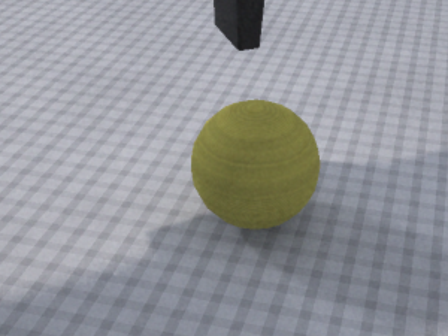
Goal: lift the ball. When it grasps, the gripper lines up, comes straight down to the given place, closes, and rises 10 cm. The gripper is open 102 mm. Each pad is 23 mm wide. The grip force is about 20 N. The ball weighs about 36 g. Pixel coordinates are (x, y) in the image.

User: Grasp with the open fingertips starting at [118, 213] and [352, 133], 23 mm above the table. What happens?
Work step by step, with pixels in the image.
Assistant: Way in: clear.
The fingers overlap it by 26 mm from their tips.
Width at the pads: 48 mm
Once gripped, the pads press on it head-on.
Weight: about 36 g
Center of mass: [255, 164], 1 mm horizontally from the middle of where it's gripped
The pads can hold that.
Answer: It's held firmly, and lifts cleanly.
